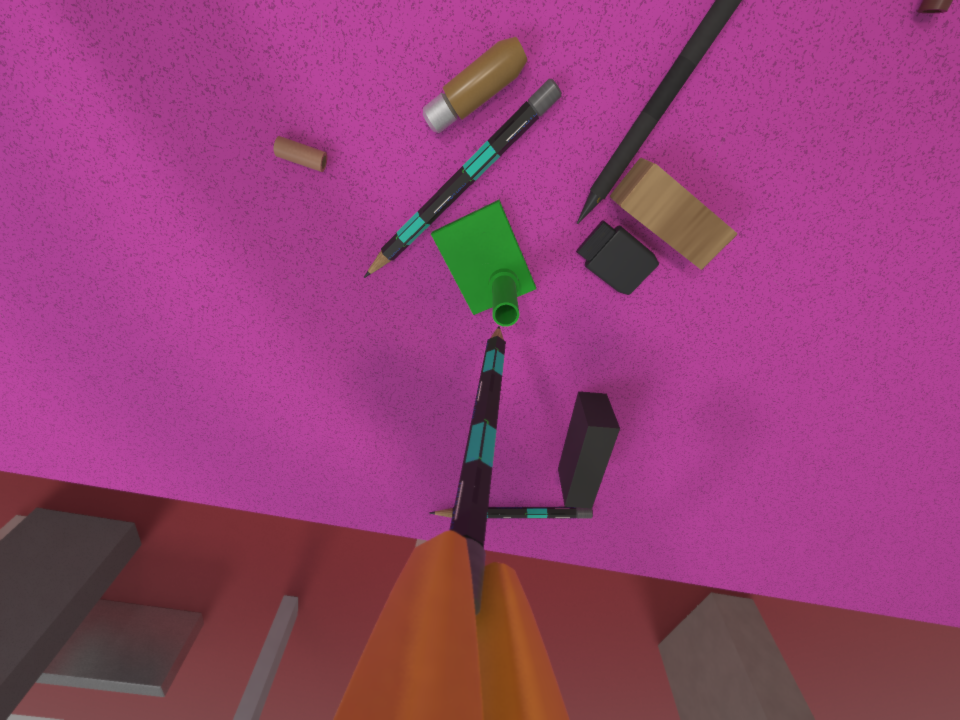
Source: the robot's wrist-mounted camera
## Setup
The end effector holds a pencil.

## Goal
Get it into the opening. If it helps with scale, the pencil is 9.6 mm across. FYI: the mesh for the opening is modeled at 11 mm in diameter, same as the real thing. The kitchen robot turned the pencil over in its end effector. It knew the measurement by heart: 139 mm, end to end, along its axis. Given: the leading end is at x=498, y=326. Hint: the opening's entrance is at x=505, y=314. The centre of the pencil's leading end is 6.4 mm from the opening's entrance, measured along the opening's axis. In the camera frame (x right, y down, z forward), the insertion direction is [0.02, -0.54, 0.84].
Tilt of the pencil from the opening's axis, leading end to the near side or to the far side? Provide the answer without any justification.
far side
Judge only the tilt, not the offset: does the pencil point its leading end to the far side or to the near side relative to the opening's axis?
far side
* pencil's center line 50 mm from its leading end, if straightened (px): x=501, y=387
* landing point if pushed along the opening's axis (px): x=498, y=320
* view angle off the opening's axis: 27°
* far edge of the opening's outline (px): x=506, y=324
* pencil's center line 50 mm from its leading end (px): x=491, y=378
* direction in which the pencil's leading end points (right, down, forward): [0.10, -0.47, 0.88]
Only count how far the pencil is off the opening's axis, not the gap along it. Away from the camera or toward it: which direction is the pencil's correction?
Toward the camera.
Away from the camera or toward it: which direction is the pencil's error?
Away from the camera.
